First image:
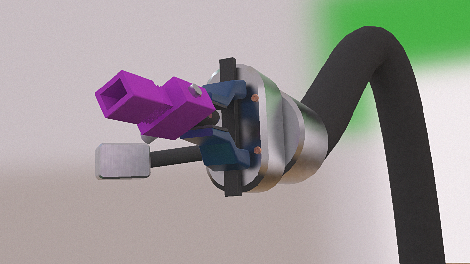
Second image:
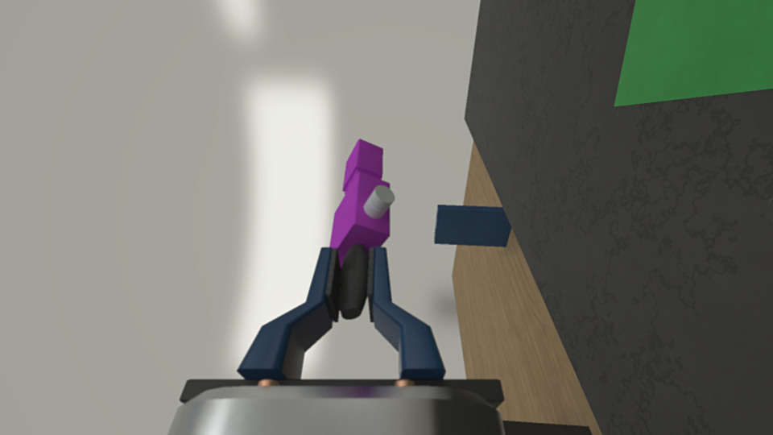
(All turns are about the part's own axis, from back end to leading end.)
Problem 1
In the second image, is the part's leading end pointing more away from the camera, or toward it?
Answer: away
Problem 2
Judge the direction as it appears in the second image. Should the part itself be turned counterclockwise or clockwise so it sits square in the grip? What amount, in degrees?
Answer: 27.4° counterclockwise
